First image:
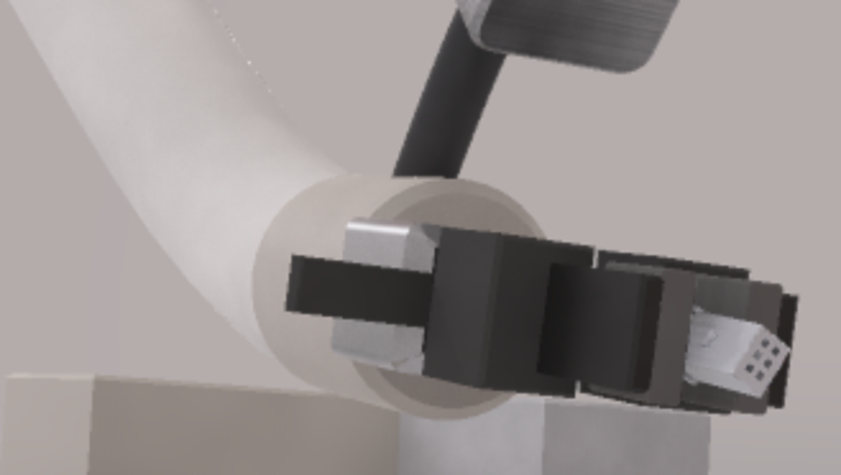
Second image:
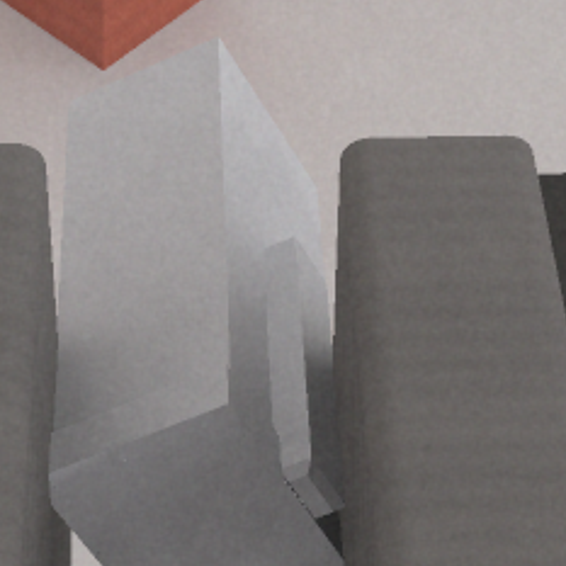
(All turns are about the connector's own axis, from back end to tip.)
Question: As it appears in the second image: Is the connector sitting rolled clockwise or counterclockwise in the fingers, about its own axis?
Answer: counterclockwise

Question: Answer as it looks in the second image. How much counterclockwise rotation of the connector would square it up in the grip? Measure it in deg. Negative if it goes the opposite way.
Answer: -27

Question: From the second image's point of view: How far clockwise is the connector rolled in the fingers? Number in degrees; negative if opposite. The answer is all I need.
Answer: -27
